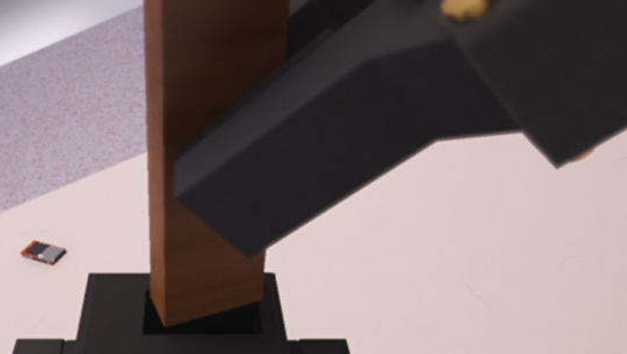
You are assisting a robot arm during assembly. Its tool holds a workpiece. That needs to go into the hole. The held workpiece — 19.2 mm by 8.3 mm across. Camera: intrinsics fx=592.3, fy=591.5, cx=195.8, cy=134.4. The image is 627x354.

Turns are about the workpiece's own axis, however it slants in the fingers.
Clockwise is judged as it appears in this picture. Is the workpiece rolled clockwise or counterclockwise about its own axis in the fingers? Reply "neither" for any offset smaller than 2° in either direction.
counterclockwise
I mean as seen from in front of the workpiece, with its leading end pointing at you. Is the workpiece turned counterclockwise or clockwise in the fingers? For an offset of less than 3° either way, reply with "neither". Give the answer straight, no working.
clockwise
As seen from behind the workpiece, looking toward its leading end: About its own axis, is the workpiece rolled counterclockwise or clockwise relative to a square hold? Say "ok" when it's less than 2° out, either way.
counterclockwise
